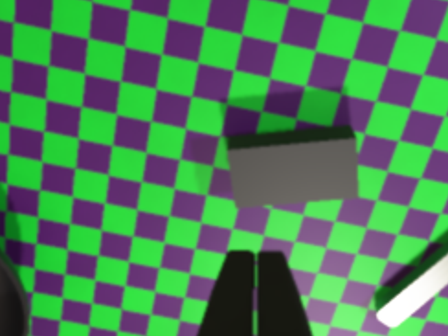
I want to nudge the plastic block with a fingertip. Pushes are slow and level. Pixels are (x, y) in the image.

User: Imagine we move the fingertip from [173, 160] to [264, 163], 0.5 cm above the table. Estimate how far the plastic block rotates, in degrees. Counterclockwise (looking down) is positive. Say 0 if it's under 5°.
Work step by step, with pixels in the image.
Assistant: In the image, it goes mostly right.
The center of mass is at [292, 166].
The push's line passes through the center of mass.
Pushing right, through the center of mass, slides it with almost no turn.
Answer: 0
